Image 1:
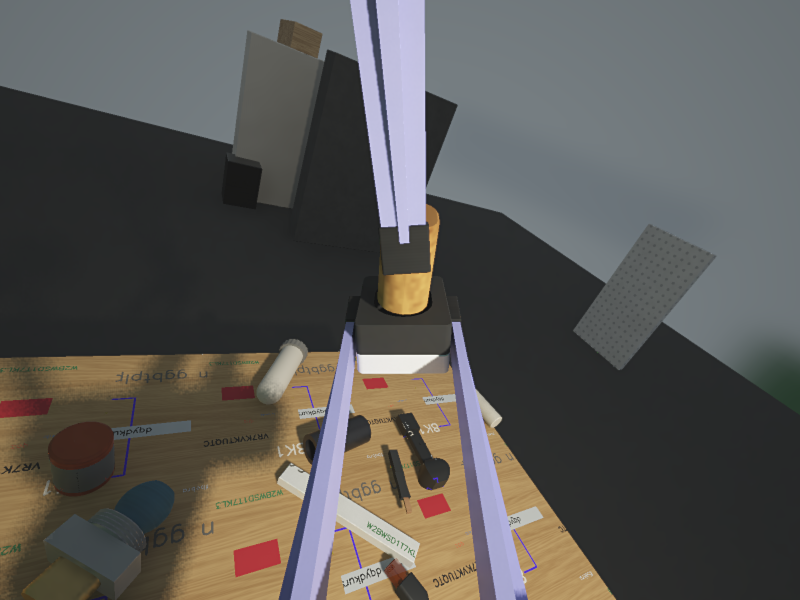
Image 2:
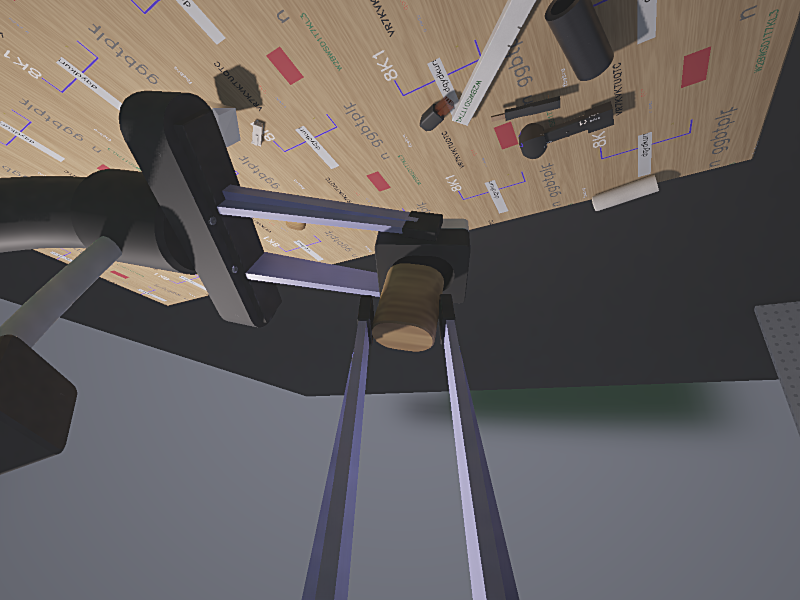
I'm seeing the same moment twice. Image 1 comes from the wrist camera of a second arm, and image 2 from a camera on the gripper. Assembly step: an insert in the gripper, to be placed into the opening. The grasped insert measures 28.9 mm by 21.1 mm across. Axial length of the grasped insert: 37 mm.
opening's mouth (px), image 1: [403, 297]
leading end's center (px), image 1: [402, 295]
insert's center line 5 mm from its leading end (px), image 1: [403, 285]
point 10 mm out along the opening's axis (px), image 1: [403, 276]
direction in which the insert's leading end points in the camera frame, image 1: [-0.09, 0.82, 0.57]
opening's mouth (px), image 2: [421, 275]
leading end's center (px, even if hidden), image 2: [415, 278]
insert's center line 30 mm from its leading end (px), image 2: [404, 325]
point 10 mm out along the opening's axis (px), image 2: [421, 288]
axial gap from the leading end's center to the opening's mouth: 3 mm
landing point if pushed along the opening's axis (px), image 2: [415, 275]
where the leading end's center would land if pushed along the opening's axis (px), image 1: [402, 300]
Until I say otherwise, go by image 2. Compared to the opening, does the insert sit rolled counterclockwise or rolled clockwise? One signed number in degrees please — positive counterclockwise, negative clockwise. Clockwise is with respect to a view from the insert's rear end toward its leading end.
-1
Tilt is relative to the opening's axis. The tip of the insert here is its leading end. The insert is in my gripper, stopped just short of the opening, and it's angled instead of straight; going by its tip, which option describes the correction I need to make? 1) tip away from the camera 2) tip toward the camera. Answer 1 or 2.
1
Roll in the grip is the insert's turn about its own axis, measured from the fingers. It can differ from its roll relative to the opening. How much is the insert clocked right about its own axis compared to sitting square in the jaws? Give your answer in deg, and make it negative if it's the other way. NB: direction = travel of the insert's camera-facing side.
-1
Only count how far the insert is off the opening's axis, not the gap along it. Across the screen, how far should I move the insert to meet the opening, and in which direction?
3 mm to the right
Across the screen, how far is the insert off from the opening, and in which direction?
3 mm to the left
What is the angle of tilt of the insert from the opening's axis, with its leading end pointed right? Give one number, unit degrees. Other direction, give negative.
6
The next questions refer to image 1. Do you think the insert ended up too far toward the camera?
Yes
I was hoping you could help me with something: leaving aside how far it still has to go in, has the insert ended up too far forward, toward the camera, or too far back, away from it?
forward
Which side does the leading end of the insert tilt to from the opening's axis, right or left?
left
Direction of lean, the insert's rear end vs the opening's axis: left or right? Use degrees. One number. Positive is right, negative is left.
5
